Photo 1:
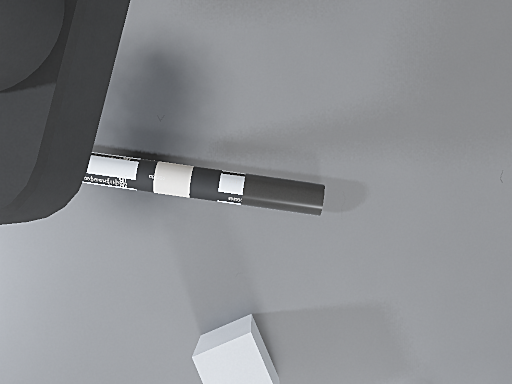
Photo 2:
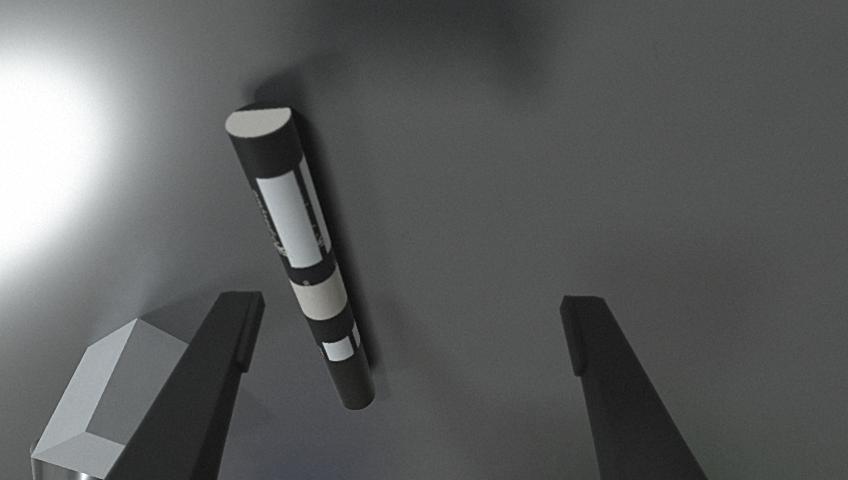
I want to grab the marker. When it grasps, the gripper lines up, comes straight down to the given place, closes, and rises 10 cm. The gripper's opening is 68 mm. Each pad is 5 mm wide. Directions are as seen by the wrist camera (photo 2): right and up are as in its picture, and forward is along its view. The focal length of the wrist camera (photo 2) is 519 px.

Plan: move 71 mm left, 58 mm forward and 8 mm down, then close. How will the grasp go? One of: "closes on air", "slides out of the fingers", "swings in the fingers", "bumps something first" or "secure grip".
bumps something first
